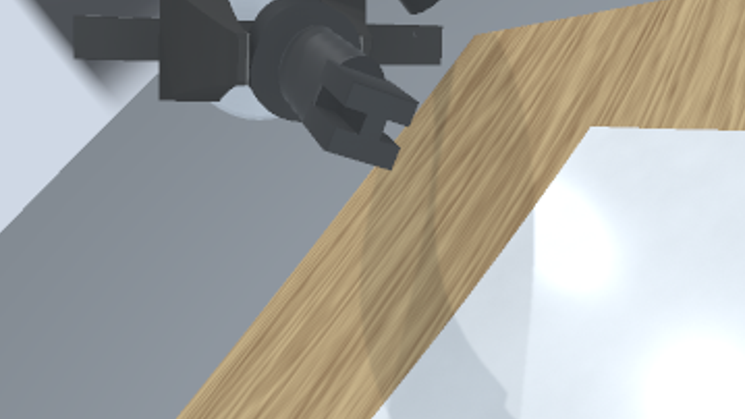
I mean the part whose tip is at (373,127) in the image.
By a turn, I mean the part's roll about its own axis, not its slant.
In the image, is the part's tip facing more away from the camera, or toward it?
Toward

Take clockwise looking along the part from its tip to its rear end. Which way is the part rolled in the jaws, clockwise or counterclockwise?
Clockwise

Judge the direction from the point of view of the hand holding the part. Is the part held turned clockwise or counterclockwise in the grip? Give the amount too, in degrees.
18.8° counterclockwise

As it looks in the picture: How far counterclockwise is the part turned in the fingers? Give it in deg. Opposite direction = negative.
-18.8

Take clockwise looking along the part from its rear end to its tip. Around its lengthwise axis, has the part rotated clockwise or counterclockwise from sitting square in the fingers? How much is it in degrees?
18.8° counterclockwise
